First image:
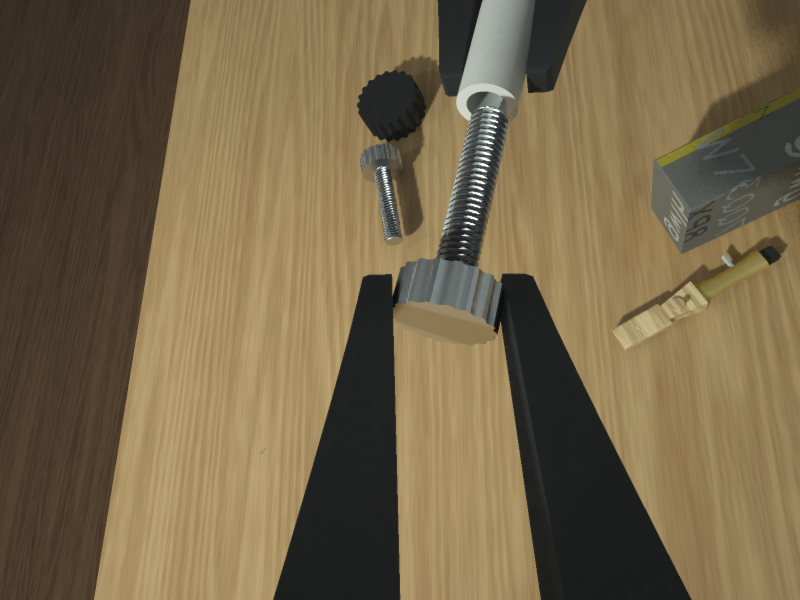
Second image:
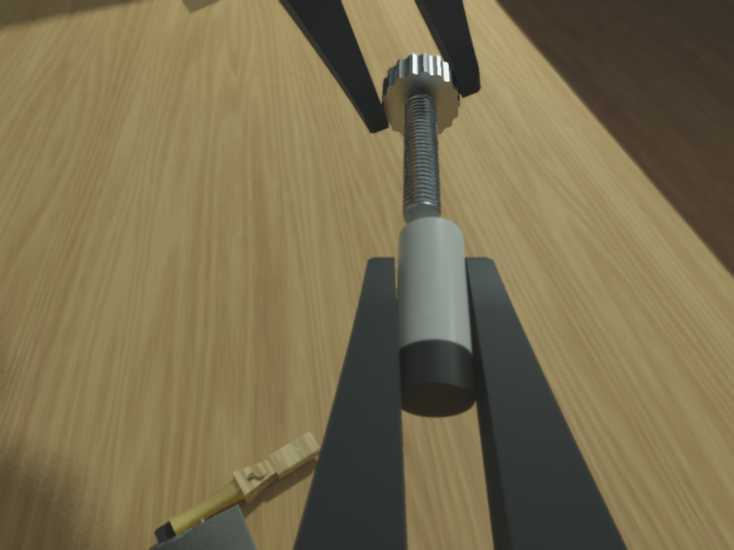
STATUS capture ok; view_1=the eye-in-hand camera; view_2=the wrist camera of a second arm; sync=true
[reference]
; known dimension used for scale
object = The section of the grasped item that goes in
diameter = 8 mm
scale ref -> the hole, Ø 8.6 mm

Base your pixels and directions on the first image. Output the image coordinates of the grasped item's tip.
[490, 118]
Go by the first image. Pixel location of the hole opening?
[486, 106]
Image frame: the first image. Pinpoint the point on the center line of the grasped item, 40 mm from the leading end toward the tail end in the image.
[448, 299]
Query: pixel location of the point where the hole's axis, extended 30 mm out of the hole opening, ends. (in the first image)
[456, 232]
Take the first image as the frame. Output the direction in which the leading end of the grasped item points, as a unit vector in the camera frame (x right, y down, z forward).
[0.24, -0.90, 0.35]
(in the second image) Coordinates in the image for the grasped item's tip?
[421, 217]
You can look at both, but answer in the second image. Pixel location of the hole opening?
[430, 239]
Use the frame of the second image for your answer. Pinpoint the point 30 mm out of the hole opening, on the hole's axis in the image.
[428, 142]
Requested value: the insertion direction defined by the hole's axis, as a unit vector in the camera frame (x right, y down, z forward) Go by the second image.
[-0.05, 0.79, -0.61]
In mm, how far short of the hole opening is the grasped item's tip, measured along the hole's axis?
4.5 mm
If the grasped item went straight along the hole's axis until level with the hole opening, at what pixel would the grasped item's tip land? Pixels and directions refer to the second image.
[422, 233]
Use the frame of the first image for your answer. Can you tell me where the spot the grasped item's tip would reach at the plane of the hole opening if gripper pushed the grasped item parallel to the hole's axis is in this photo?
[494, 100]
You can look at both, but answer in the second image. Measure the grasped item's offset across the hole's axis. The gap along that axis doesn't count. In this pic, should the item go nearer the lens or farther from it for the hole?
Farther
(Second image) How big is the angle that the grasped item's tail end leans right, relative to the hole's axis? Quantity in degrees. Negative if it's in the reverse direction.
0.0
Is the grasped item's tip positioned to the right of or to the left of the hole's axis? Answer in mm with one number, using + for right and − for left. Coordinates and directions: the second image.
-1.6
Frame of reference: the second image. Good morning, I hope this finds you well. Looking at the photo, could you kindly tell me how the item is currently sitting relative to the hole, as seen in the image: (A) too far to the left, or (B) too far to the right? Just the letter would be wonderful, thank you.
A
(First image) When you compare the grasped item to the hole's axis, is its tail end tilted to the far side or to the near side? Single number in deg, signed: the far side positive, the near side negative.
0.0
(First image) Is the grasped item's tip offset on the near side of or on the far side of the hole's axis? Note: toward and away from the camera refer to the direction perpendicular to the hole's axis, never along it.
near side
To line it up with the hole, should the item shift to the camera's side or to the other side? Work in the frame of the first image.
the other side
